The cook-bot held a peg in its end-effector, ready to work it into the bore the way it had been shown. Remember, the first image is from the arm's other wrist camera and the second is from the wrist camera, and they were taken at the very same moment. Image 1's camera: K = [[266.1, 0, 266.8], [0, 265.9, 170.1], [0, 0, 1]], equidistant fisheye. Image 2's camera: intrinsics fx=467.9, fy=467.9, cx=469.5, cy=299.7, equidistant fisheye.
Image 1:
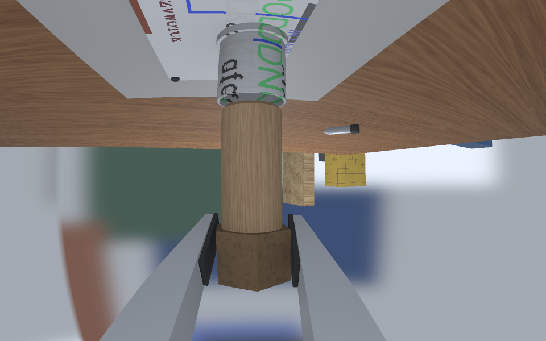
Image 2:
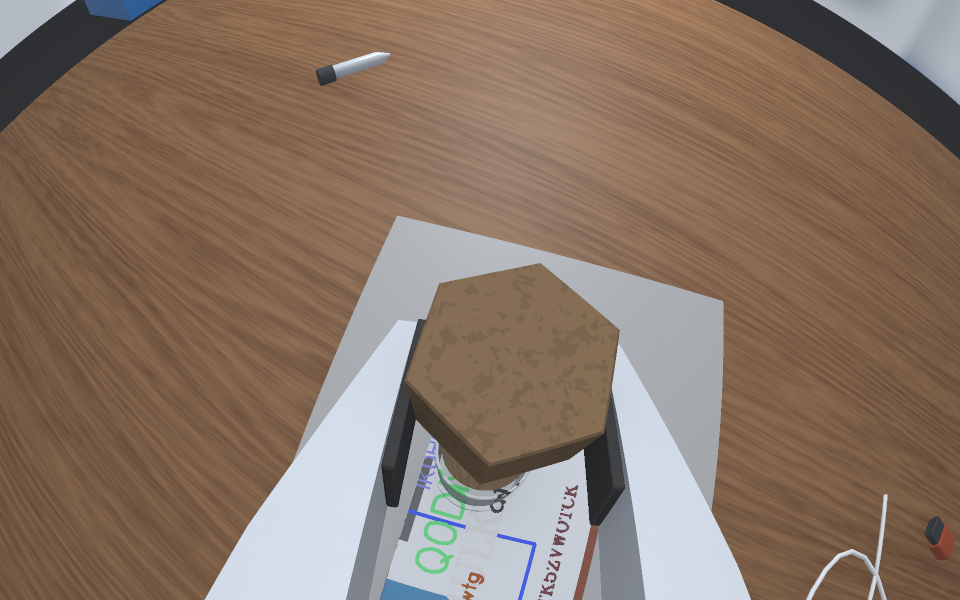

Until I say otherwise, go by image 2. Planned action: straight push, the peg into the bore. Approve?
Yes. It's lined up and straight, so slide it straight in.
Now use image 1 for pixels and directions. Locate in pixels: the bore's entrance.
(251, 102)
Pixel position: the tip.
(251, 107)
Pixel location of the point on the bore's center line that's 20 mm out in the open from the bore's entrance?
(251, 139)
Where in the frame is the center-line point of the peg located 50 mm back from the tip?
(251, 203)
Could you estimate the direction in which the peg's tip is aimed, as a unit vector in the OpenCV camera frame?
[0.00, -1.00, 0.02]
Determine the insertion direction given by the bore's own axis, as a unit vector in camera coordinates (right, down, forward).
[0.00, -1.00, 0.02]
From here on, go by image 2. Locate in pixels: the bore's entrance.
(484, 451)
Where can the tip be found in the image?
(485, 448)
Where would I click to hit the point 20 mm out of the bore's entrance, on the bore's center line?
(488, 439)
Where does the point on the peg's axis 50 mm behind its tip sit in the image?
(498, 412)
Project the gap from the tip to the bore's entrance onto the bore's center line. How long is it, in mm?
2.6 mm
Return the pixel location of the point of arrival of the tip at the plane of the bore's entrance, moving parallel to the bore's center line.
(484, 449)
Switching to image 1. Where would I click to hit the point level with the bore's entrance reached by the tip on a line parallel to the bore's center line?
(251, 102)
